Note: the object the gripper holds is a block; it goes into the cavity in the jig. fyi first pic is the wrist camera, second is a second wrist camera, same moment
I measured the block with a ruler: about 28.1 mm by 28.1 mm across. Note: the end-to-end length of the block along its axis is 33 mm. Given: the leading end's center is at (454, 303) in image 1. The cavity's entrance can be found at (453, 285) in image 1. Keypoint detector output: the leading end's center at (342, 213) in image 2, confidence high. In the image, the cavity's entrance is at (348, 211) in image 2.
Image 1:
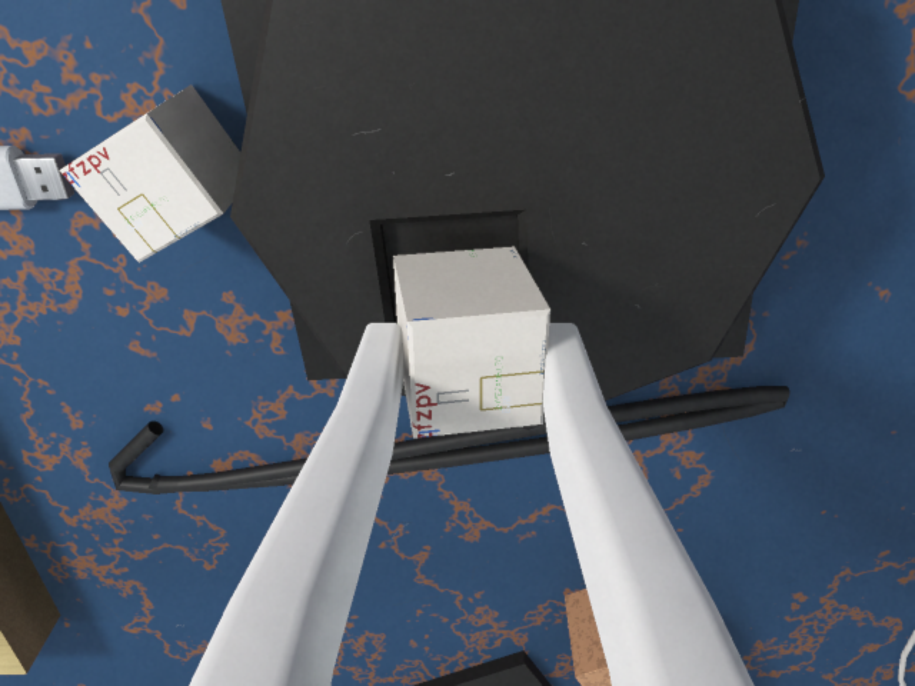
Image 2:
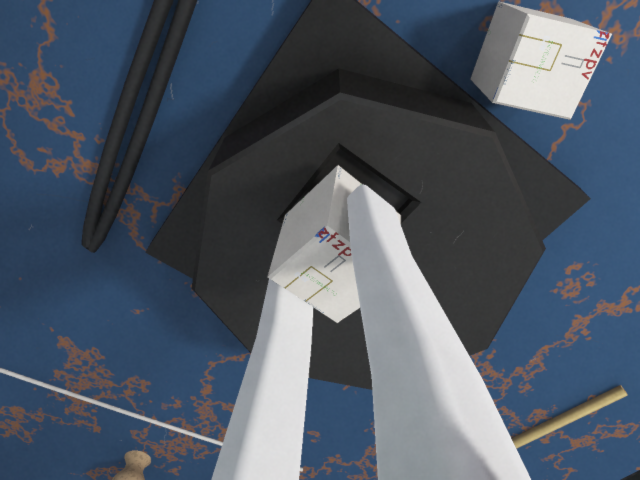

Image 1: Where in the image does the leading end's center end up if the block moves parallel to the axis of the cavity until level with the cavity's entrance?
(455, 295)
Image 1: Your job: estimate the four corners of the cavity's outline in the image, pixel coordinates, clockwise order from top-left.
(379, 227), (518, 218), (522, 337), (396, 345)
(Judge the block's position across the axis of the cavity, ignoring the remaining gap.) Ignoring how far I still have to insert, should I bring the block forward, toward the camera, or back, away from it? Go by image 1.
I should bring it forward.
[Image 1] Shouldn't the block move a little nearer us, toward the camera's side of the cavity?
Yes
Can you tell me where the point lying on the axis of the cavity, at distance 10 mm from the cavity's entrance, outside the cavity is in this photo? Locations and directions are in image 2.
(348, 225)
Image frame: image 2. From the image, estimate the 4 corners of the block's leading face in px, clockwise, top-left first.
(289, 213), (338, 166), (396, 213), (345, 254)
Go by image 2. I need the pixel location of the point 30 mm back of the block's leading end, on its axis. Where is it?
(333, 273)
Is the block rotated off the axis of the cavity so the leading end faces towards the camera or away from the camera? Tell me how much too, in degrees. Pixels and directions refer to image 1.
Away, 1°
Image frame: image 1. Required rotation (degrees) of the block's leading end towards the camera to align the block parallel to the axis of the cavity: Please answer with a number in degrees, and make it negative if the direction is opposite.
1
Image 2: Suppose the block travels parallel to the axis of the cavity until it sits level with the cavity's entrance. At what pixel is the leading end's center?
(341, 207)
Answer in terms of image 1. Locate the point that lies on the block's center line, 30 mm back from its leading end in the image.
(477, 370)
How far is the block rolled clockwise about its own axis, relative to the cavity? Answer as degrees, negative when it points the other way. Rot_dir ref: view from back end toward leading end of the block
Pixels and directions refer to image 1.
4
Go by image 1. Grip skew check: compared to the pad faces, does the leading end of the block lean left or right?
Left
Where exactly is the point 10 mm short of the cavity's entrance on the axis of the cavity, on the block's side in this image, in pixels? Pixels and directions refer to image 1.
(452, 304)
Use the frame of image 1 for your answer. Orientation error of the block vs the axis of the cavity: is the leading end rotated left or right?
Left
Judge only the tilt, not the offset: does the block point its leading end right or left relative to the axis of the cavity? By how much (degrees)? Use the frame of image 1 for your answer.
Left, 10°
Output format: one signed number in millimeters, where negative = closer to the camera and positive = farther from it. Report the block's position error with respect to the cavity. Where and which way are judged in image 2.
-1.7
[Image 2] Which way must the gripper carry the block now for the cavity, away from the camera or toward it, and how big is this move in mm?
Away from the camera, 1.7 mm.
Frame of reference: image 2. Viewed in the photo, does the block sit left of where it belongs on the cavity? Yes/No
Yes
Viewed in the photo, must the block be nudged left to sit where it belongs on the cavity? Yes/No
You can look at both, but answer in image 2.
No
